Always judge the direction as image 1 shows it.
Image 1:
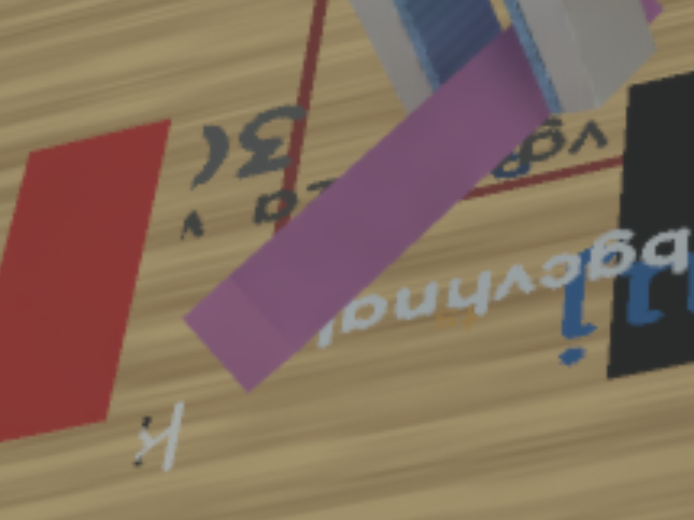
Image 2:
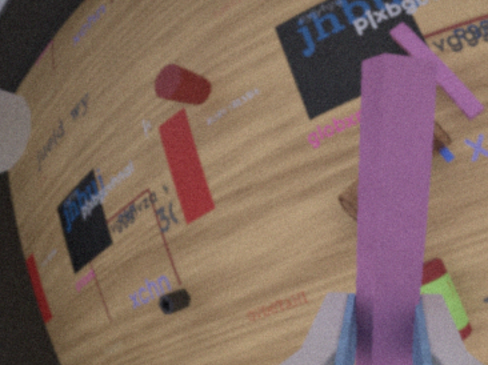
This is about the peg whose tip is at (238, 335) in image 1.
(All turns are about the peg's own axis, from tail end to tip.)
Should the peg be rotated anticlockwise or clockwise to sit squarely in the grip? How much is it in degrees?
24° clockwise
